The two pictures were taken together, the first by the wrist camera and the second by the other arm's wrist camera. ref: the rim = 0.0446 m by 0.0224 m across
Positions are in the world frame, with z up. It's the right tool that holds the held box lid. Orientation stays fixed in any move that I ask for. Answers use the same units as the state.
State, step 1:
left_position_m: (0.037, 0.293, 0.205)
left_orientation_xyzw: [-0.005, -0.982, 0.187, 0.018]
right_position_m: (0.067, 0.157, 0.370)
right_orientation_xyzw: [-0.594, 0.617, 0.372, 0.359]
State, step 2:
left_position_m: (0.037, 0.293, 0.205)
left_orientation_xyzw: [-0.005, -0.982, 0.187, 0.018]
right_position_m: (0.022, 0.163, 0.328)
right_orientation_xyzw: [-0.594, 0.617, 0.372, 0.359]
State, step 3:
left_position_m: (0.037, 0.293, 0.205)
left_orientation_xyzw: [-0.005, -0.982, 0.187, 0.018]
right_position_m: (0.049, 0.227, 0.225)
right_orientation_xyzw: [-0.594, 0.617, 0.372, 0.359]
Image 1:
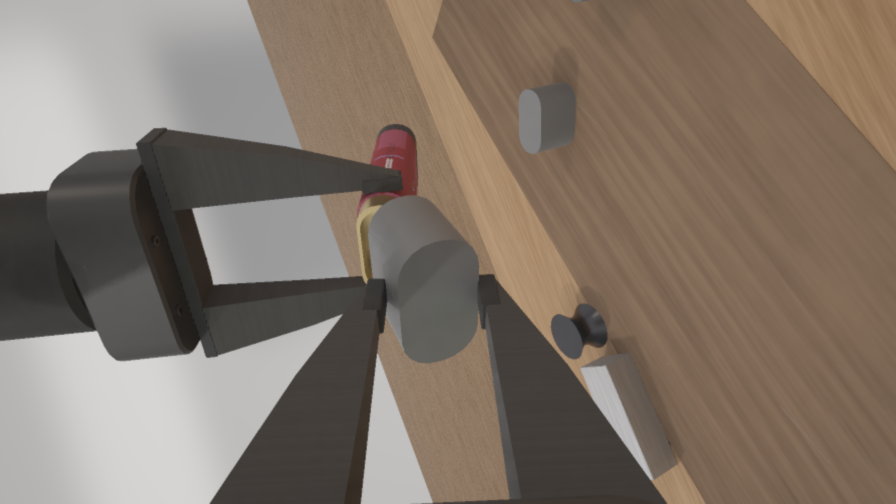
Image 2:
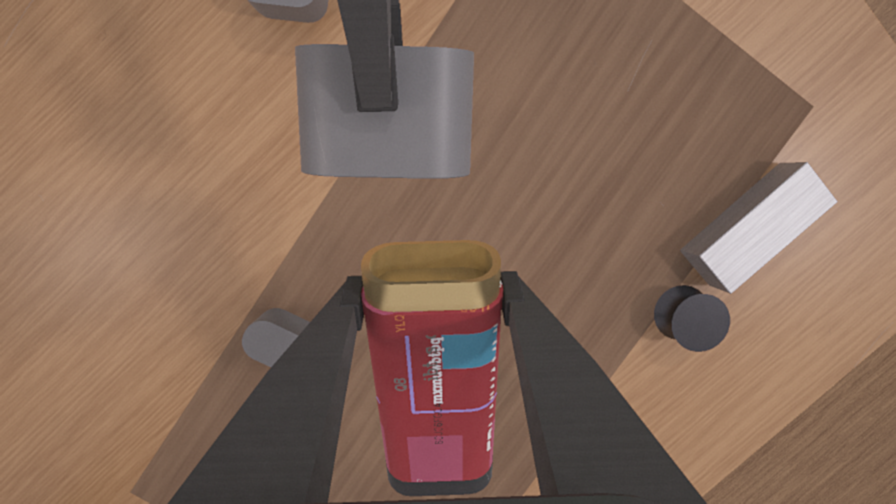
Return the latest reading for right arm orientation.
[-0.594, 0.617, 0.372, 0.359]
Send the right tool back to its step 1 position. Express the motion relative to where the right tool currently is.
(0.018, -0.070, 0.145)
